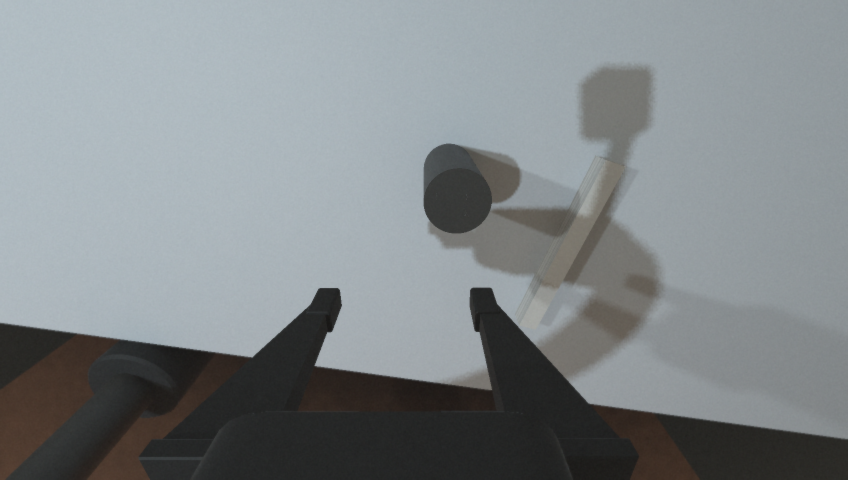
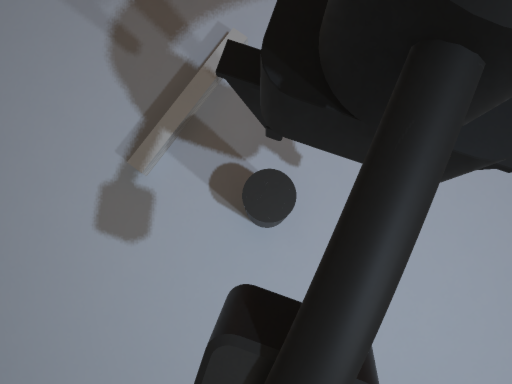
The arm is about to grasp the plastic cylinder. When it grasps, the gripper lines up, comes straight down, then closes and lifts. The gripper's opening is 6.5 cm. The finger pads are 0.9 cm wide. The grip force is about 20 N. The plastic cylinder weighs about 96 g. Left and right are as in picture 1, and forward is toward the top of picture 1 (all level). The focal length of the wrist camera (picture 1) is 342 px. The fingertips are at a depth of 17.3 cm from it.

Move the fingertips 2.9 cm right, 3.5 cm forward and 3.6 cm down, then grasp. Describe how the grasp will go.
The fingers miss it, and close on air.
